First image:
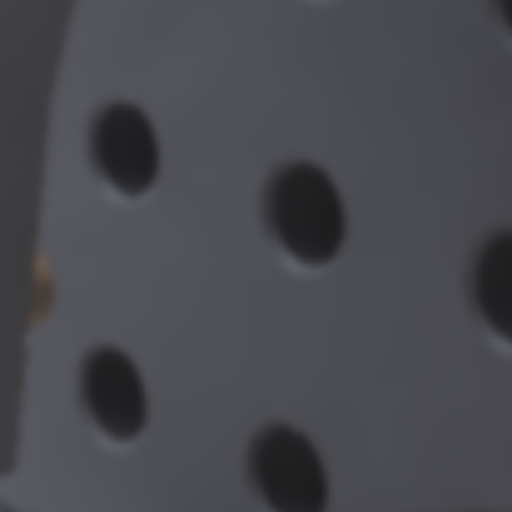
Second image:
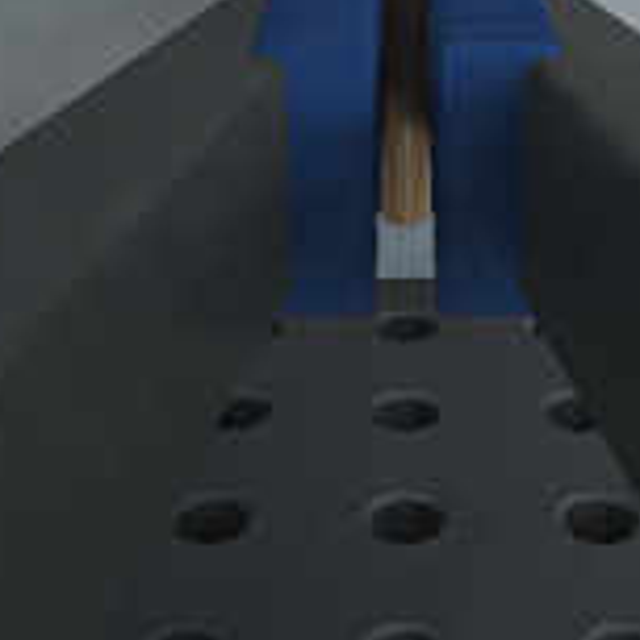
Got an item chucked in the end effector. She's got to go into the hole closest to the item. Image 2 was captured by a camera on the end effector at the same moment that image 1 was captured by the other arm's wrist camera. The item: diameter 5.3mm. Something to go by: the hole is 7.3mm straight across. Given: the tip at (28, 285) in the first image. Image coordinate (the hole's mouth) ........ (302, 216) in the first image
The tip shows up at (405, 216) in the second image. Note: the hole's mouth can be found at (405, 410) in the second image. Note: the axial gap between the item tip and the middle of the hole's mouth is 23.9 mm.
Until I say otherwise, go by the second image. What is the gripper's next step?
It's lined up and straight, so push it straight in.
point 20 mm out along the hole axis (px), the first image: (76, 265)
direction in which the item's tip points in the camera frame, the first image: [0.75, -0.11, 0.66]
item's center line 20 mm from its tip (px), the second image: (405, 43)
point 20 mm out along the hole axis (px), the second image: (405, 251)
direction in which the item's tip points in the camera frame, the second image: [0.00, 0.96, 0.29]
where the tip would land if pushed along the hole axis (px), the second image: (405, 407)
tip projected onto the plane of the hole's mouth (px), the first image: (302, 225)
